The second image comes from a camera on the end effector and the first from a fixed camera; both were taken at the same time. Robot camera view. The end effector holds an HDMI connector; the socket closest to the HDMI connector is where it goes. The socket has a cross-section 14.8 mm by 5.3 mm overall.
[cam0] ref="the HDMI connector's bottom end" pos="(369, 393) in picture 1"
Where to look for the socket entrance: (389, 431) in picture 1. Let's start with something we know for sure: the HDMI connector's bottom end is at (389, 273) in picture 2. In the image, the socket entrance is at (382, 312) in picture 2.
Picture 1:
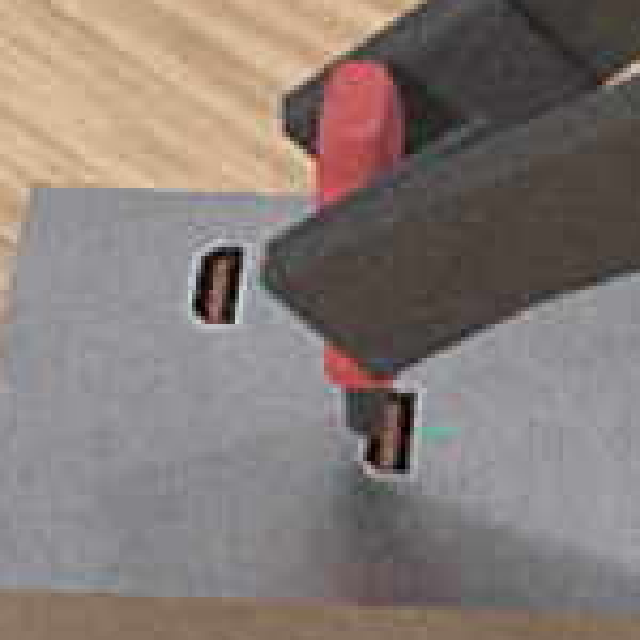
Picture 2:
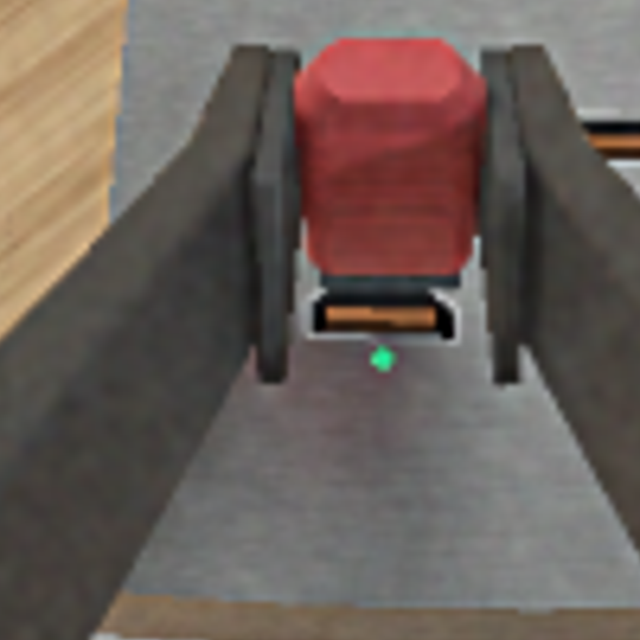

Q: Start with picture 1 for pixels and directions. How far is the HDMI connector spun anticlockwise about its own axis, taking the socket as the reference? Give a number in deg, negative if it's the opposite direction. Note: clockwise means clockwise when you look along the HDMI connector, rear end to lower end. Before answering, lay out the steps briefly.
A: Across its lower end, its midline runs from (349, 392) to (389, 394)
Matched to the socket, that would run from (349, 392) to (389, 394)
So it's rolled about 0°
=> 0

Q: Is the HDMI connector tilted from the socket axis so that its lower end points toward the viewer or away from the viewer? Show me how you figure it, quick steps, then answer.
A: If it were straight, the HDMI connector would be seen about 50° from end-on
It's seen about 43° from end-on
Its rear end leans 50 - 43 = 7° toward the viewer, so its lower end points away from the viewer
=> Away
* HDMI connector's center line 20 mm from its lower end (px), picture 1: (363, 266)
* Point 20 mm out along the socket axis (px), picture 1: (386, 291)
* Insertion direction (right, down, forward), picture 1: [-0.02, 0.70, 0.72]
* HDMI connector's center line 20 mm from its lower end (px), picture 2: (389, 192)
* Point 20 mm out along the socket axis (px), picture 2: (407, 236)
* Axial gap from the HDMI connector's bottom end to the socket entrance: 5.4 mm
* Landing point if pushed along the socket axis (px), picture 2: (383, 293)
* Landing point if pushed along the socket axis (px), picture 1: (370, 430)

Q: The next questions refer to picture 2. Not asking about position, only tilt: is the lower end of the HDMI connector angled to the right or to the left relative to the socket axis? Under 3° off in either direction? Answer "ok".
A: Right

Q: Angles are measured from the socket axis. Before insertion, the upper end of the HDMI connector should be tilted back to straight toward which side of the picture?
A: Right
